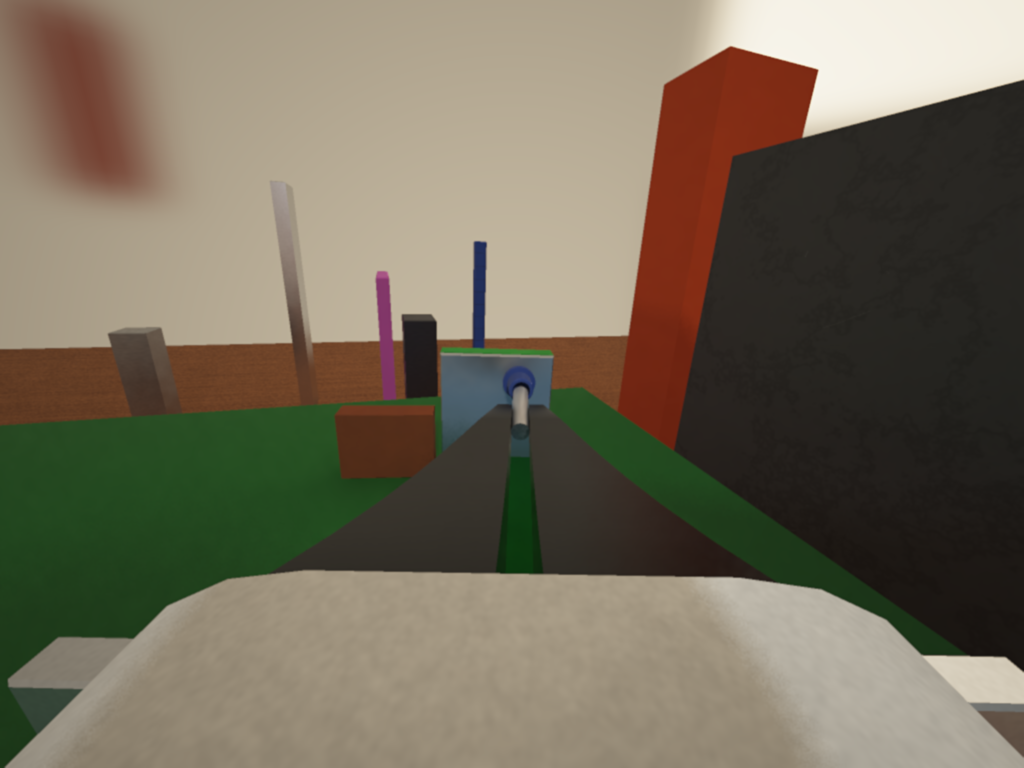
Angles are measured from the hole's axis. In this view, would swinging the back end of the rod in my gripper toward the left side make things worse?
Yes
